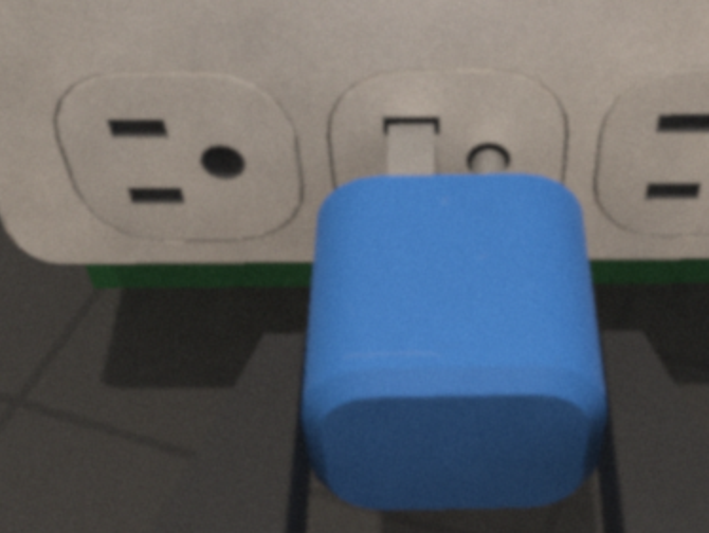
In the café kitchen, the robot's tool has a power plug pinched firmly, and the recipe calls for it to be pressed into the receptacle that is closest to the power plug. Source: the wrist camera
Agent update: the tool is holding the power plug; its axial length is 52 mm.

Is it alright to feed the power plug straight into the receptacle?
Yes. It's lined up and straight, so slide it straight in.
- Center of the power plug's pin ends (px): (448, 161)
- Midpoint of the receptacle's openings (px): (448, 160)
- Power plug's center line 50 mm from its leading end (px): (454, 440)
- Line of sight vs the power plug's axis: 41°
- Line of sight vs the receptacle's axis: 41°
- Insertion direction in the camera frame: [0.00, -0.80, 0.61]
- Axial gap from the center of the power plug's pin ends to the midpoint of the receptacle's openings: 0.2 mm
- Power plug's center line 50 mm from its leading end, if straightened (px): (449, 440)
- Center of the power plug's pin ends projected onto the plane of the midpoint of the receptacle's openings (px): (448, 160)
